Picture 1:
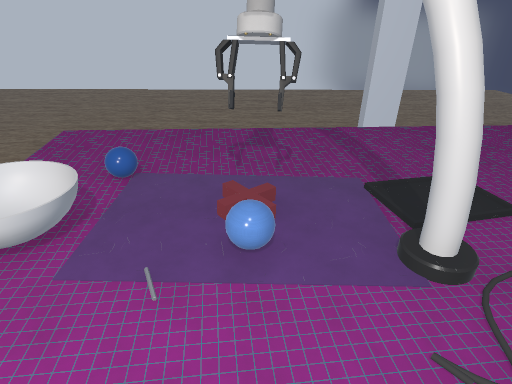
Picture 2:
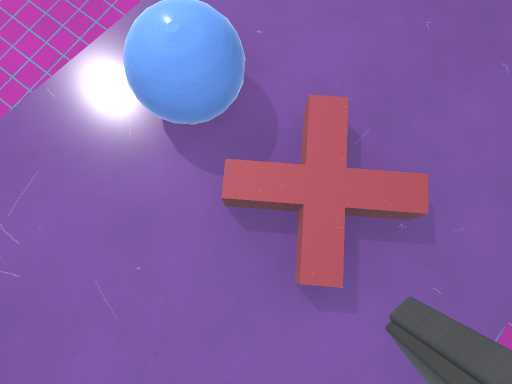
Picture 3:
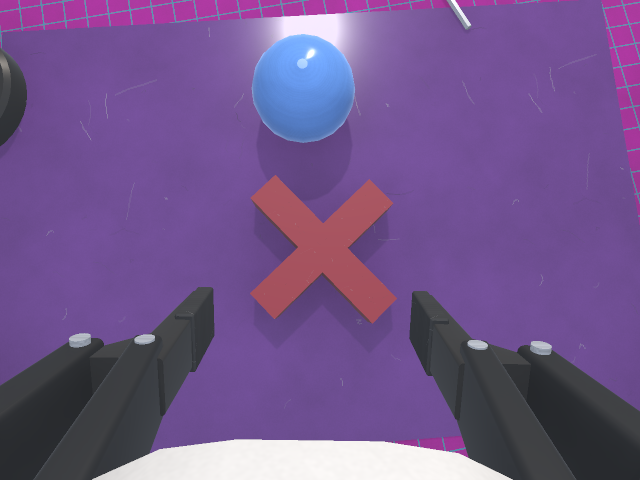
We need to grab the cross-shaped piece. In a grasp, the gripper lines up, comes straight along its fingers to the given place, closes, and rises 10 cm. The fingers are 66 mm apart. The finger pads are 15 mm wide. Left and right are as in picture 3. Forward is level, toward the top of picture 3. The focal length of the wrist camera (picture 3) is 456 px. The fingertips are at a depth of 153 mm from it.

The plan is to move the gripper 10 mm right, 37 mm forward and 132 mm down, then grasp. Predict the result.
It's held firmly, and lifts cleanly.

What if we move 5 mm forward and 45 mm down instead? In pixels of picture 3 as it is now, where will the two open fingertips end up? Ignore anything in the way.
[236, 298] and [388, 300]

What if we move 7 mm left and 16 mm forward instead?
[194, 264] and [388, 268]
